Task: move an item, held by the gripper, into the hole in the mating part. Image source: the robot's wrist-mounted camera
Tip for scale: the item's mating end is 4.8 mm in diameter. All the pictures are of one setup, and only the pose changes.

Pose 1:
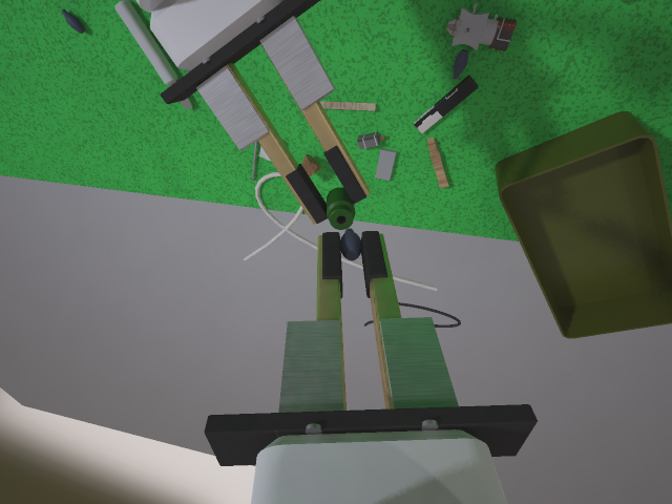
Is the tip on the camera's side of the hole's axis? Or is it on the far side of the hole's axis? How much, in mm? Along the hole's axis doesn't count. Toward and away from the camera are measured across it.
far side, 2 mm
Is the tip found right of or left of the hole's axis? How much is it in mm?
right, 4 mm
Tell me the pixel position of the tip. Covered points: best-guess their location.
(349, 231)
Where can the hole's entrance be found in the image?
(341, 219)

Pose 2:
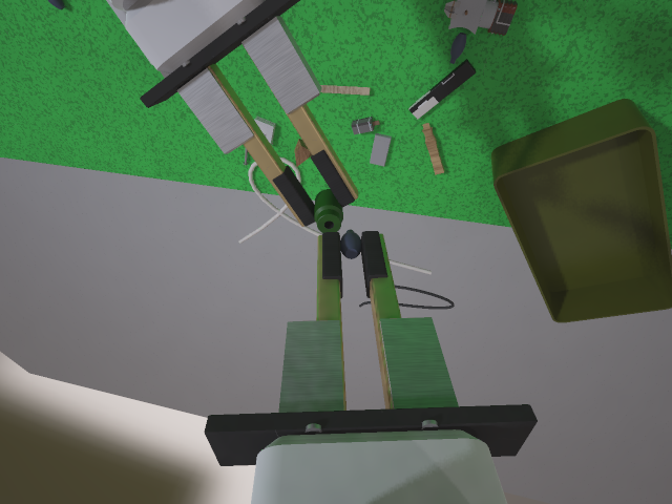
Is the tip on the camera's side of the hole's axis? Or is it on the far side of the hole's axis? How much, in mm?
far side, 1 mm
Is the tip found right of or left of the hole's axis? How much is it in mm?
right, 12 mm
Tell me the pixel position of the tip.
(350, 233)
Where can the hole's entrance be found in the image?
(329, 224)

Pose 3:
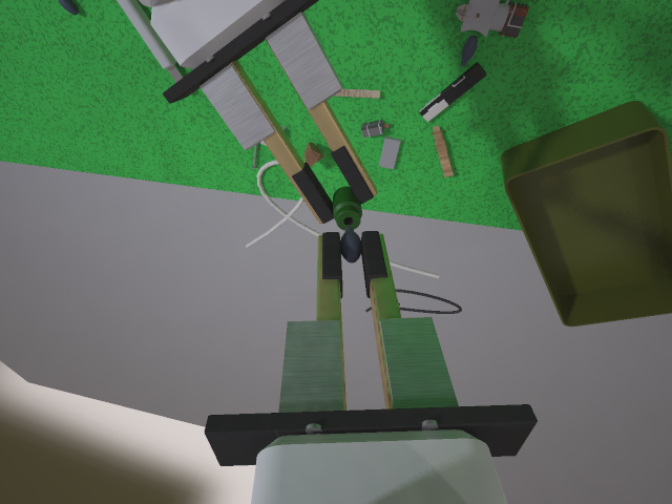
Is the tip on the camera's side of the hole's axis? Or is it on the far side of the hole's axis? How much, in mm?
0 mm
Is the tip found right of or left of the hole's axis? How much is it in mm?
0 mm
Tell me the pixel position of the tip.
(349, 229)
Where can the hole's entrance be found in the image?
(348, 221)

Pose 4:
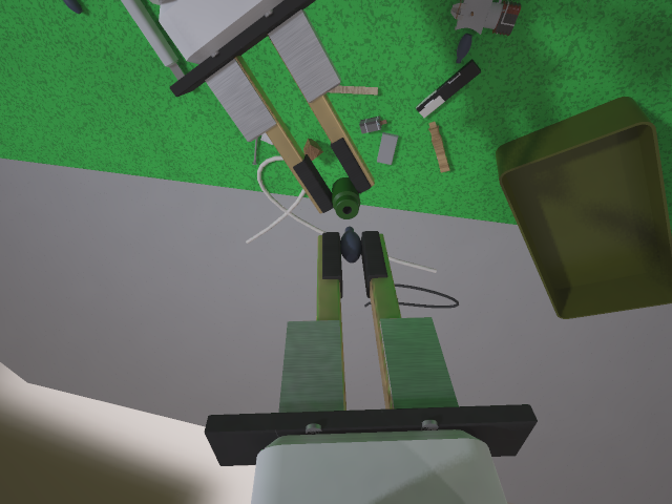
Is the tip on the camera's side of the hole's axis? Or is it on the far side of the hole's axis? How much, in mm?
0 mm
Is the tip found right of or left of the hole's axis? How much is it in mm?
0 mm
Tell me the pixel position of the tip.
(349, 229)
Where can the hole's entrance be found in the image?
(347, 210)

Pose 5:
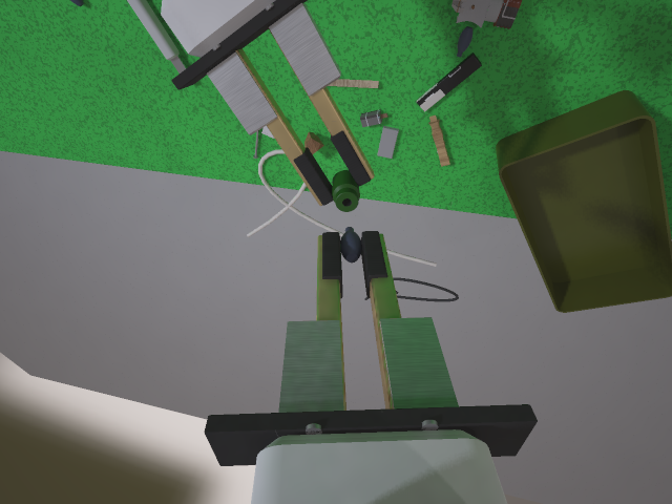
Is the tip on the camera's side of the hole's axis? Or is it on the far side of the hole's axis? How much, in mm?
far side, 2 mm
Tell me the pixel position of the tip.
(349, 230)
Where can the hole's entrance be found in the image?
(347, 202)
